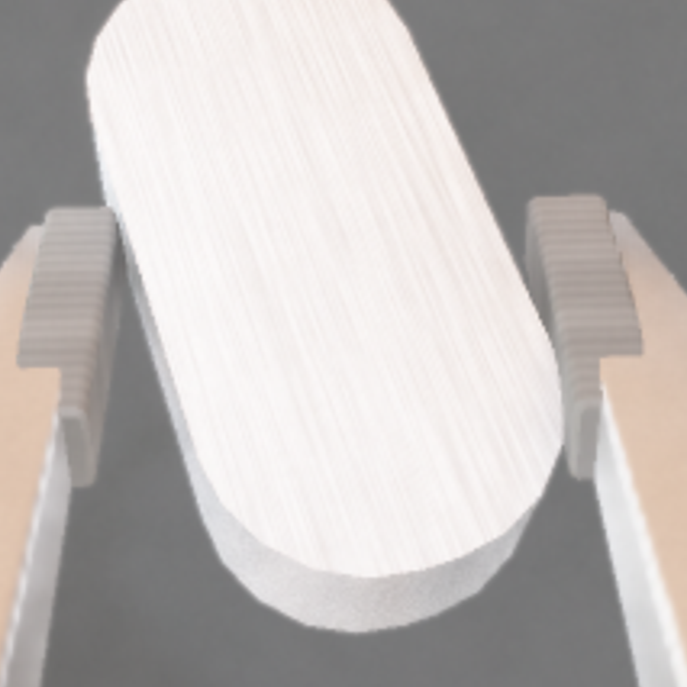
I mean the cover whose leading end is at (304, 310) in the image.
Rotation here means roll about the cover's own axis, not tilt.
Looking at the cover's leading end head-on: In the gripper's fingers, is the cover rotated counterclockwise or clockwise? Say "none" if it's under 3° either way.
Clockwise
